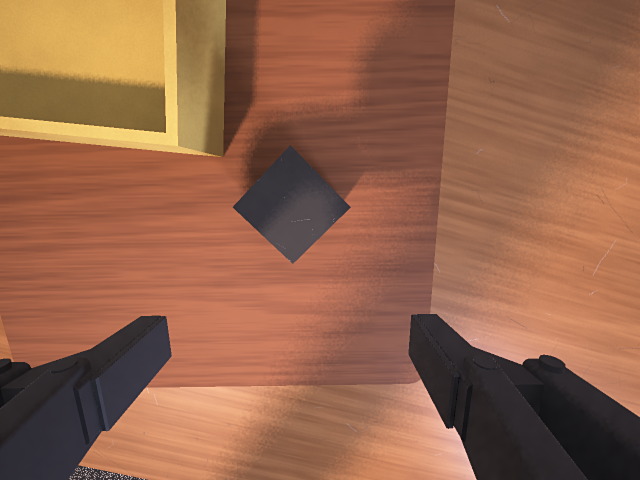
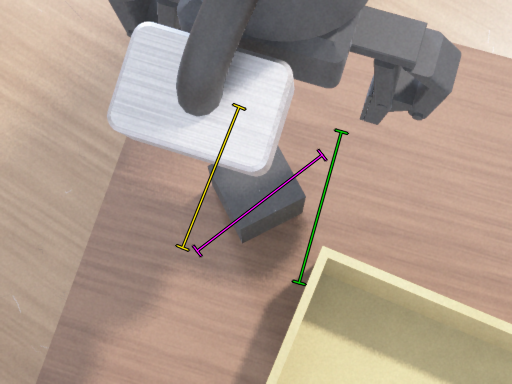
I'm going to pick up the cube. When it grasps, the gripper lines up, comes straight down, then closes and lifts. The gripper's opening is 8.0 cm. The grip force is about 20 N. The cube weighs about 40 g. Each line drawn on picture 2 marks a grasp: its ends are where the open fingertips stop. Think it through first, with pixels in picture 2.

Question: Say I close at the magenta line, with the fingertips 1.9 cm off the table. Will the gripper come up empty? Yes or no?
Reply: Open fingertips: [197, 250] and [322, 155]
Way in: clear.
The fingers overlap it by 1.6 cm from their tips.
Width at the pads: 3.8 cm
Once gripped, the pads press on it about 10° from head-on.
Weight: about 40 g
Center of mass: [256, 190], 0.6 cm horizontally from the middle of where it's gripped
The pads can hold that.
Answer: No
